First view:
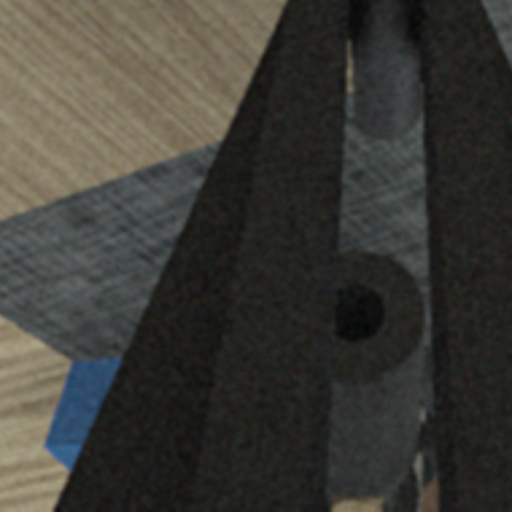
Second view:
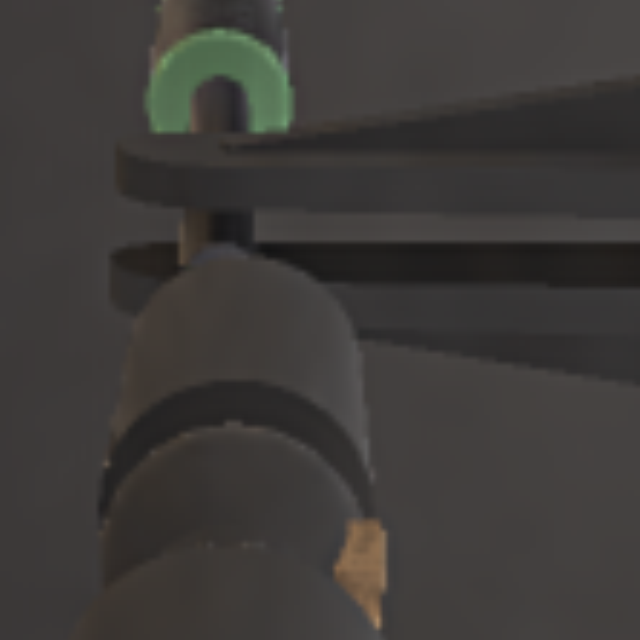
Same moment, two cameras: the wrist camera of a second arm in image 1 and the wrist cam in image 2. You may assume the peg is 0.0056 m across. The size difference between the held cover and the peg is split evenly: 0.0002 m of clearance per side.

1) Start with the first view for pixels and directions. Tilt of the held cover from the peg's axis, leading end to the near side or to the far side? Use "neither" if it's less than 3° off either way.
neither
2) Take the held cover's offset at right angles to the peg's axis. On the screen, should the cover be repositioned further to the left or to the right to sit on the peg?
It should be repositioned further to the right.
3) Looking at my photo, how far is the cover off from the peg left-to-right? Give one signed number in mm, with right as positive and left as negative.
-3 mm
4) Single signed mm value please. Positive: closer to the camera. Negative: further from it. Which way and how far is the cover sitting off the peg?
1
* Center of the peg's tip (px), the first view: [386, 115]
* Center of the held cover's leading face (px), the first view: [355, 312]
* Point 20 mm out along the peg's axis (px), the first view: [389, 248]
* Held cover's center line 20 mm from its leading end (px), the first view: [359, 401]
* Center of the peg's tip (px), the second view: [218, 281]
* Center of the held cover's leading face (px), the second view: [243, 368]
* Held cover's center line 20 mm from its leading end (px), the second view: [237, 487]
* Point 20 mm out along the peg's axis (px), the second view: [217, 371]
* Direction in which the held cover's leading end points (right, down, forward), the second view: [0.01, -0.42, 0.91]
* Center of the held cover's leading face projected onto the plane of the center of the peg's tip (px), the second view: [240, 236]
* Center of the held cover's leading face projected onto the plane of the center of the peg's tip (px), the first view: [345, 129]
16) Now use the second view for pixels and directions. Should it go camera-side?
No.
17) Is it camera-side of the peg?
Yes.
